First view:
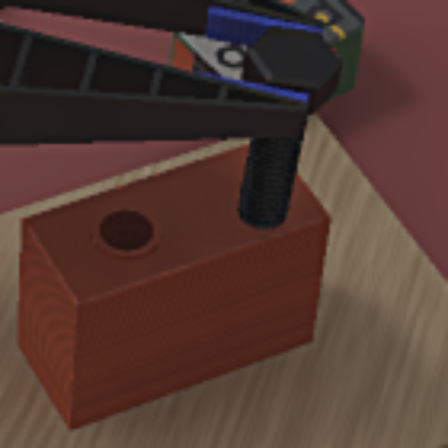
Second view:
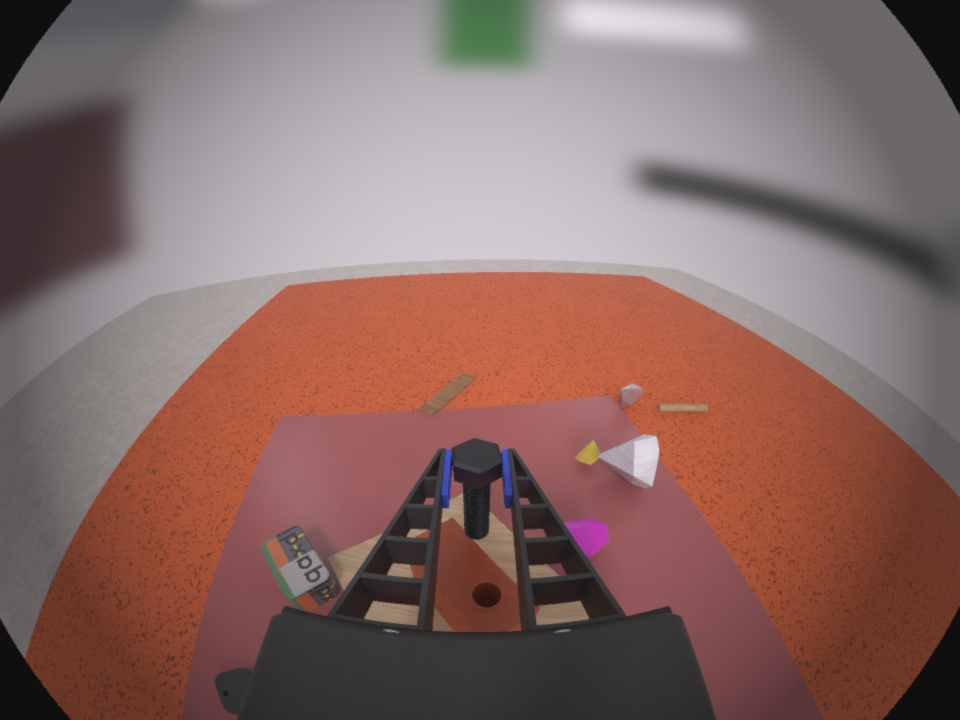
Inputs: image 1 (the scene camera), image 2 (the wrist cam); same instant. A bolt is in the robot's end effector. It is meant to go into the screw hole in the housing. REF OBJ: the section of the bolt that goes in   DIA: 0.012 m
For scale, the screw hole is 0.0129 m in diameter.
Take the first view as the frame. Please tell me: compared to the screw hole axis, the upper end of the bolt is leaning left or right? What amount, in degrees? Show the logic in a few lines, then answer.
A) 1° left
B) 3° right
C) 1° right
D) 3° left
Leading end at (261, 212)
50 mm back along its center line: (294, 53)
If it were straight, that would be at (281, 54)
The difference has a component of 13.3 px right
At about 4.58 px/mm, that's 13.3 / 4.58 = 2.9 mm
Its upper end leans asin(2.9 / 50) = 3° that way, so its leading end points left
Answer: B

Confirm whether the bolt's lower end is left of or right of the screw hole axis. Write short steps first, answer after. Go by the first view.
Leading end at (261, 212), screw hole at (126, 230)
Gap along the axis ≈ 8.6 mm
Pushed straight in, it lands at (258, 237)
Its miss has a component of 132.5 px right
Scale that way ≈ 4.29 px/mm
Offset = 132.5 / 4.29 = 30.9 mm
Answer: Right
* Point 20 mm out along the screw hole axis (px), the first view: (130, 170)
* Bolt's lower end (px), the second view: (476, 530)
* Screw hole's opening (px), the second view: (486, 594)
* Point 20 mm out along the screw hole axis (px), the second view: (488, 576)
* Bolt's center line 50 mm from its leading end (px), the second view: (476, 452)
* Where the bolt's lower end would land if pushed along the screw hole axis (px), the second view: (476, 540)

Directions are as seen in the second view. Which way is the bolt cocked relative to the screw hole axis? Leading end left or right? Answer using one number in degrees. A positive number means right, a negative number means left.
1
